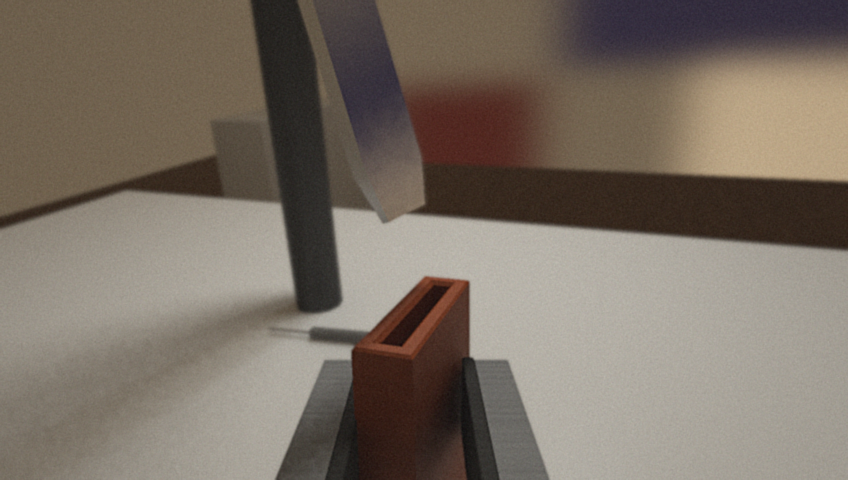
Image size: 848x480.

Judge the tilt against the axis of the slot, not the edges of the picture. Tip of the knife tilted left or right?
Right

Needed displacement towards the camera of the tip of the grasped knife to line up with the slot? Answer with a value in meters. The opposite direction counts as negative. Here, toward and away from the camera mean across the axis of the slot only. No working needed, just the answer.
0.0095

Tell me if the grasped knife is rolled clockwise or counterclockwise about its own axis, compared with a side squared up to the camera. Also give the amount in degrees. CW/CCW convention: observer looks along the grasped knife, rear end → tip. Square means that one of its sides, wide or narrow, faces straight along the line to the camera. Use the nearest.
Clockwise, 24°

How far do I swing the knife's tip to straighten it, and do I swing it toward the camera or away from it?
8°, away from the camera

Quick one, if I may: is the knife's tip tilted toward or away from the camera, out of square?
Toward
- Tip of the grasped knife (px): (405, 213)
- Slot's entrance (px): (419, 308)
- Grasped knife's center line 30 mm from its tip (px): (349, 27)
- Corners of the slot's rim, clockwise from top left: (433, 281), (450, 283), (400, 344), (378, 341)
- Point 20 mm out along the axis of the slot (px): (416, 177)
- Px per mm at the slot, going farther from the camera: 2.6

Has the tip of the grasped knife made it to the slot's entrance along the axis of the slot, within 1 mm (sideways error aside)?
No
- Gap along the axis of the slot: 0.0127 m
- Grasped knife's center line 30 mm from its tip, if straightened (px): (399, 13)
